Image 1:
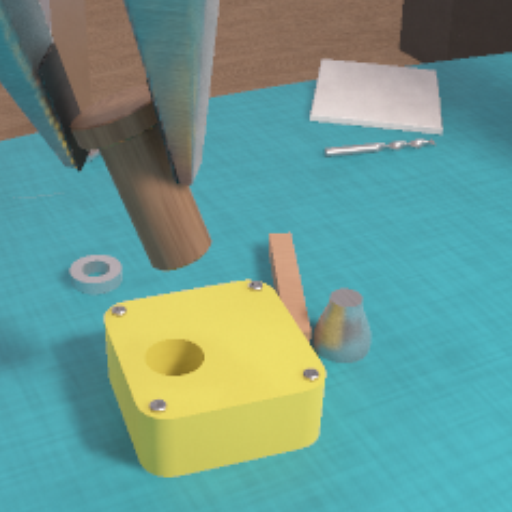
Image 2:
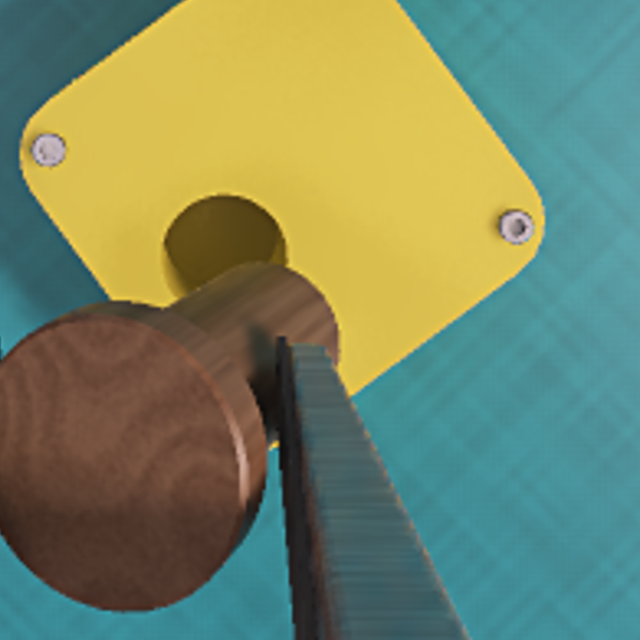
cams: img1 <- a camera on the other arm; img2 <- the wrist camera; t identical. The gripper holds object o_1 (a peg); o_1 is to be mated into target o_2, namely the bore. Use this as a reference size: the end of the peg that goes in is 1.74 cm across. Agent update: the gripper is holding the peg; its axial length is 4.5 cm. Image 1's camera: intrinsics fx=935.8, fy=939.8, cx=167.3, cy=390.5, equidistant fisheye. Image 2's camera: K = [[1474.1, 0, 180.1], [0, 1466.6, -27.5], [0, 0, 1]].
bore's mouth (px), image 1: (174, 356)
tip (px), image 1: (182, 254)
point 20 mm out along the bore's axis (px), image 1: (173, 301)
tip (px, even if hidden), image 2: (268, 336)
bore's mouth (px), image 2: (224, 257)
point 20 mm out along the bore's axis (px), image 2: (229, 287)
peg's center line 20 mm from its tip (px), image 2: (206, 384)
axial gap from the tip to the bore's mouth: 37.5 mm
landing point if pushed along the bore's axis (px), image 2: (252, 272)
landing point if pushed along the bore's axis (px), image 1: (184, 363)
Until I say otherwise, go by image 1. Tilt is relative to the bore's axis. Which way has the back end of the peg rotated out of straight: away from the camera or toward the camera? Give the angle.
Away from the camera, 7°
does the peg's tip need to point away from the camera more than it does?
yes
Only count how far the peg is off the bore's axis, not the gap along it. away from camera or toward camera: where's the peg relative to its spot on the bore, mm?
toward camera, 3.3 mm
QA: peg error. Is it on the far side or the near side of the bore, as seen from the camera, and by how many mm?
Near side, 3.3 mm
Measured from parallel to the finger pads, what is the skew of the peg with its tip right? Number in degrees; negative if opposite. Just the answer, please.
21
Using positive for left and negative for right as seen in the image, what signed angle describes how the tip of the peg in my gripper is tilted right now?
-20°
